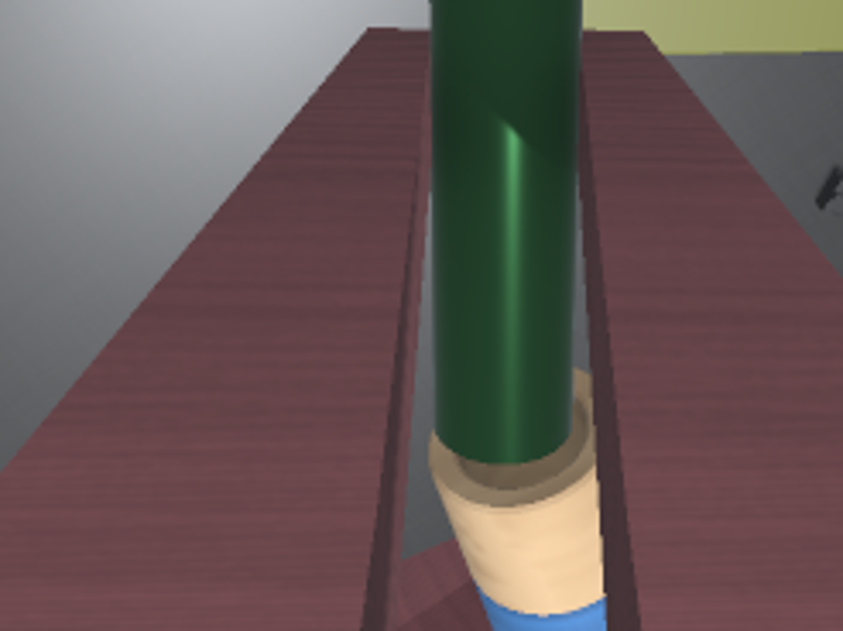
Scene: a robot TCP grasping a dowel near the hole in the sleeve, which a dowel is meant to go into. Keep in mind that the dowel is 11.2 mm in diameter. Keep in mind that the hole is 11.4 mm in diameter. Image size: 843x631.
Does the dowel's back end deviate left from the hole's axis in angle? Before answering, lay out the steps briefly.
Tip at (502, 421)
30 mm back along its center line: (505, 81)
If it were straight, that would be at (400, 134)
The difference has a component of 118.1 px right
At about 13.73 px/mm, that's 118.1 / 13.73 = 8.6 mm
Its back end leans asin(8.6 / 30) = 17° that way, so its tip points left
Answer: No

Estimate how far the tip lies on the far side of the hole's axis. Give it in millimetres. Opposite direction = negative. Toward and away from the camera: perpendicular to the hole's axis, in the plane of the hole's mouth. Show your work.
Tip at (502, 421), hole at (520, 431)
Gap along the axis ≈ 6.2 mm
Pushed straight in, it lands at (521, 473)
Its miss has a component of 39.1 px toward the camera
Scale that way ≈ 9.09 px/mm
Offset = 39.1 / 9.09 = 4.3 mm
Answer: -4.3

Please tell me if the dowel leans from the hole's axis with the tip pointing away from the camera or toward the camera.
Toward
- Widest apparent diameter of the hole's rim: 136 px
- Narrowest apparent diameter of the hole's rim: 101 px
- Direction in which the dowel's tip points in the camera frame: [0.00, 0.93, 0.36]
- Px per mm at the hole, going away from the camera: 8.9
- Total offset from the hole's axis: 4.5 mm
